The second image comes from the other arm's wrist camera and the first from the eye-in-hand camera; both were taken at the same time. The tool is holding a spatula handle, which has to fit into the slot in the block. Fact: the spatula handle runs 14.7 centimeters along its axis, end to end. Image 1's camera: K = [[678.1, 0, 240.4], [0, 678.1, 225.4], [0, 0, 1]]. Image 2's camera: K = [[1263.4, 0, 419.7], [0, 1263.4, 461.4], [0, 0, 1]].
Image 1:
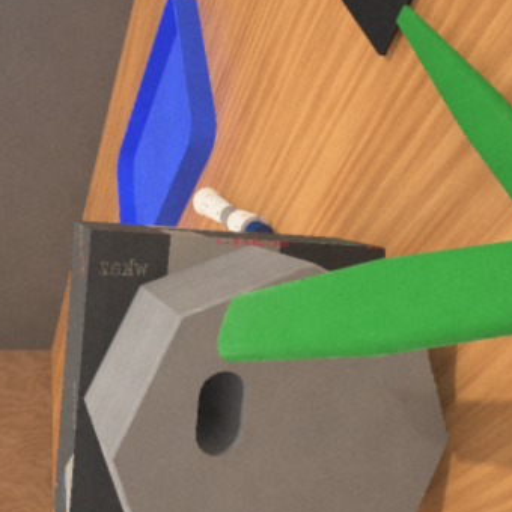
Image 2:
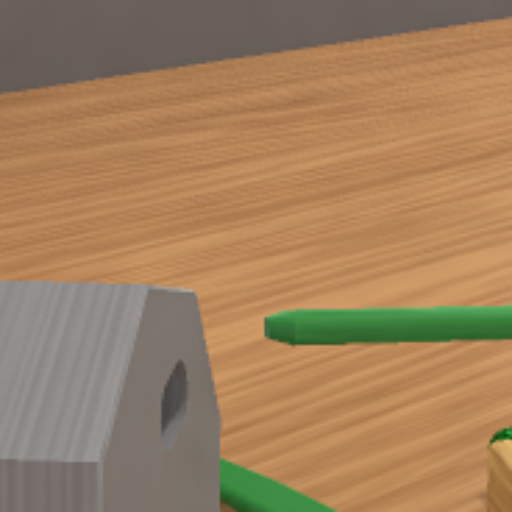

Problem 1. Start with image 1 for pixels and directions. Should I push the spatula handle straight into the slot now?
No. Swing the spatula handle's tail end 5 deg left and 16 deg toward the bottom of the picture, pivoting on its leading end. Twist it 19 deg counterclockwise, as seen from its tail end. Shift the spatula handle 2.6 mm right and 23.0 mm toward the bottom of the picture. Then slide it straight in.
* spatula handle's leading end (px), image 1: (228, 329)
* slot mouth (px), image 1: (221, 414)
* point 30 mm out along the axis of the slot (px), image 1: (273, 467)
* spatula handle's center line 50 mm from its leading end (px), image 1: (369, 308)
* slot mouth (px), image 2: (174, 404)
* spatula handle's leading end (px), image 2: (266, 328)
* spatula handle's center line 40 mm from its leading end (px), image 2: (477, 323)
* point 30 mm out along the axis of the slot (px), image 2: (352, 410)
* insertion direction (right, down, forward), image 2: [-1.00, -0.03, 0.03]
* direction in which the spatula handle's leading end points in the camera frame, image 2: [-0.97, 0.05, -0.24]
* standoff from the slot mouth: 12.4 mm
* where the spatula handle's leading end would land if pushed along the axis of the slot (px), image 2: (199, 326)
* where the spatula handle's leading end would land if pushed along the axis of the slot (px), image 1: (210, 316)
